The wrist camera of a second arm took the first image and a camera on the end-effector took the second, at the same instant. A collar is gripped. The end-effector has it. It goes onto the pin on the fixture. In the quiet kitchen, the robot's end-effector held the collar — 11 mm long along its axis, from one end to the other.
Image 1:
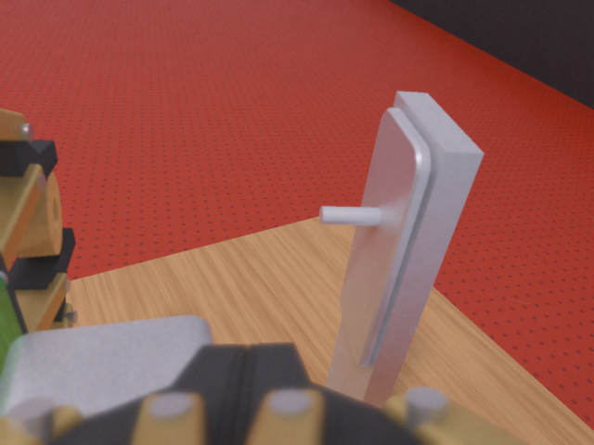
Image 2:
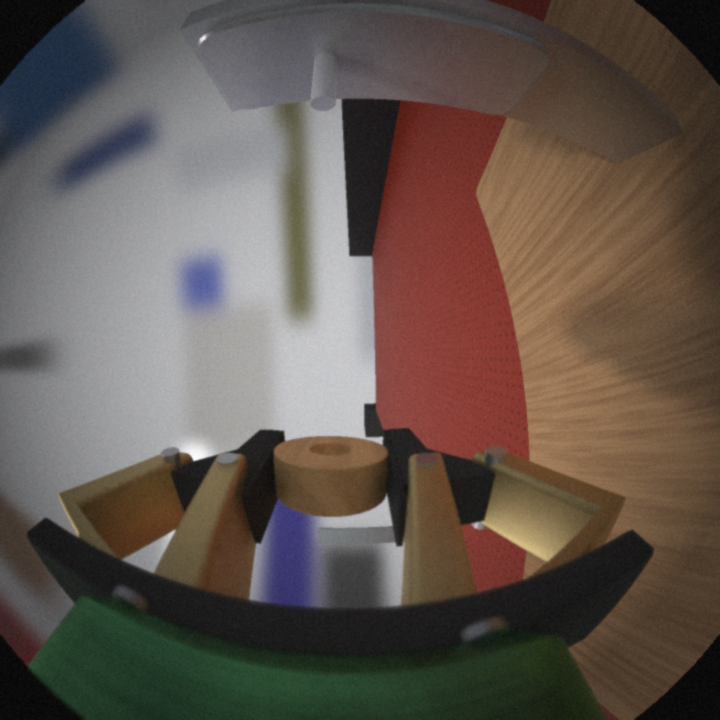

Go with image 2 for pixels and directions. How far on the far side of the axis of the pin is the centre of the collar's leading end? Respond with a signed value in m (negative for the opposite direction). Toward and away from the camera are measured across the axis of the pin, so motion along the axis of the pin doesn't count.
-0.001
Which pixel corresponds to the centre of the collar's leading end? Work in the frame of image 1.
(55, 213)
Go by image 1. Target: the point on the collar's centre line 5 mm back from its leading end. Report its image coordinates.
(38, 214)
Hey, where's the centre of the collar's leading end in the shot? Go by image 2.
(331, 448)
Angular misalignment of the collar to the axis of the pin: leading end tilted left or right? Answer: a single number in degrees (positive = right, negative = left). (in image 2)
3.5
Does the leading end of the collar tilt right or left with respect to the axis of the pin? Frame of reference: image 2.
right
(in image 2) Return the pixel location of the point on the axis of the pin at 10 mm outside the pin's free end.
(321, 130)
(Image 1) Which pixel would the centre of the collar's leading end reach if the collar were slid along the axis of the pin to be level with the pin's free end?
(321, 219)
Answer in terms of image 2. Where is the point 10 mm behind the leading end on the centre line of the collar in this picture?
(331, 486)
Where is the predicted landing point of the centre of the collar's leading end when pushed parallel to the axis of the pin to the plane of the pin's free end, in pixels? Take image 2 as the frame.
(326, 101)
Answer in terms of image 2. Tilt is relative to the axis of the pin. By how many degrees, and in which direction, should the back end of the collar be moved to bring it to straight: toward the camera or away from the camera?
10.7°, away from the camera
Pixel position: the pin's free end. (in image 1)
(321, 215)
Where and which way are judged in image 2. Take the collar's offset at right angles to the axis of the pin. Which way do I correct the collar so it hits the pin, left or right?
left
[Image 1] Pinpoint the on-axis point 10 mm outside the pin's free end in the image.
(293, 214)
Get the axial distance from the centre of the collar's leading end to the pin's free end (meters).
0.089 m
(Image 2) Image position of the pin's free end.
(323, 103)
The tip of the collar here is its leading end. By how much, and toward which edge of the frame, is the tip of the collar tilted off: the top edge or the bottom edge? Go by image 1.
4.4° toward the top edge
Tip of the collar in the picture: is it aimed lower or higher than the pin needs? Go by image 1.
higher
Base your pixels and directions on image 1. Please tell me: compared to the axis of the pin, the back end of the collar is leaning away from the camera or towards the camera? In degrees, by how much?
towards, 10.4°
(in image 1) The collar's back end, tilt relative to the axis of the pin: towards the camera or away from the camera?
towards
